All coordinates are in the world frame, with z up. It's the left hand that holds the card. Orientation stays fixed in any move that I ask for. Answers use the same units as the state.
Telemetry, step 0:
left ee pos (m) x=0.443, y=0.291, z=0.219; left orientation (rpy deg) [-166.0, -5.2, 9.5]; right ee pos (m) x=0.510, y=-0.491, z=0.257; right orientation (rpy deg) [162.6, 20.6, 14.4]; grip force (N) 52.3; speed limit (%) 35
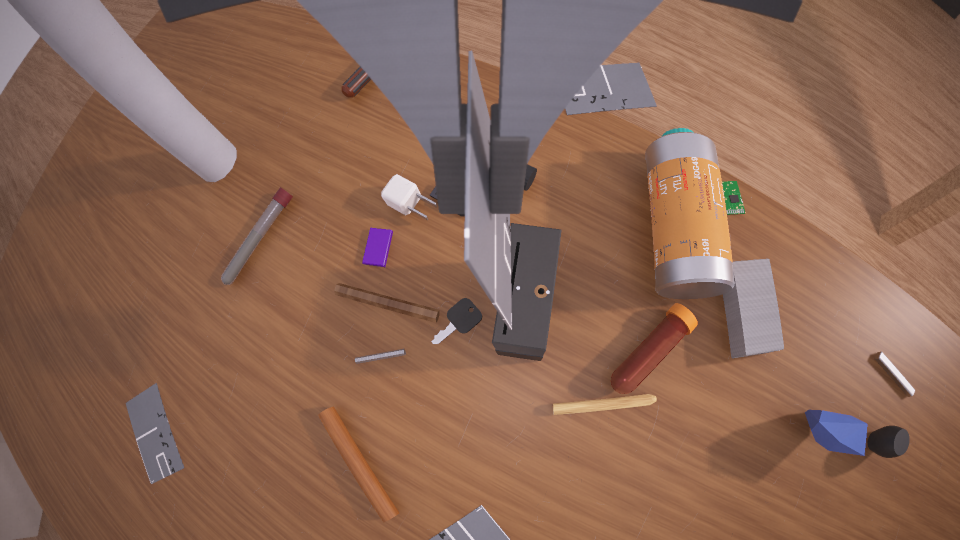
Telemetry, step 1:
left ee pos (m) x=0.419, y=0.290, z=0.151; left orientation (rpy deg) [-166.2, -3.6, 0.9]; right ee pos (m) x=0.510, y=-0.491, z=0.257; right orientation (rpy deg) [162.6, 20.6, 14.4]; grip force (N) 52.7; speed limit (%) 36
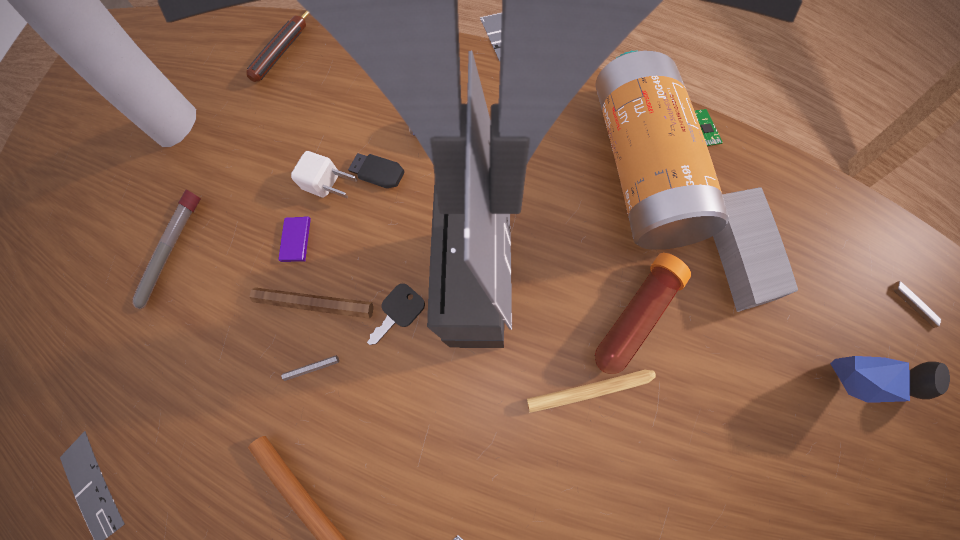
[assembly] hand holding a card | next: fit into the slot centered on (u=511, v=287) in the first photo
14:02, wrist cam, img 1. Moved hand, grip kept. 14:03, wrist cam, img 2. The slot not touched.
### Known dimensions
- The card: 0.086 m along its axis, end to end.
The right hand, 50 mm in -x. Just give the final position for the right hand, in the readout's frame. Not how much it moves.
x=0.460, y=-0.491, z=0.257
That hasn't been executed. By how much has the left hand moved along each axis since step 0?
x=-0.024, y=-0.001, z=-0.068
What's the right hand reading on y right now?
-0.491 m
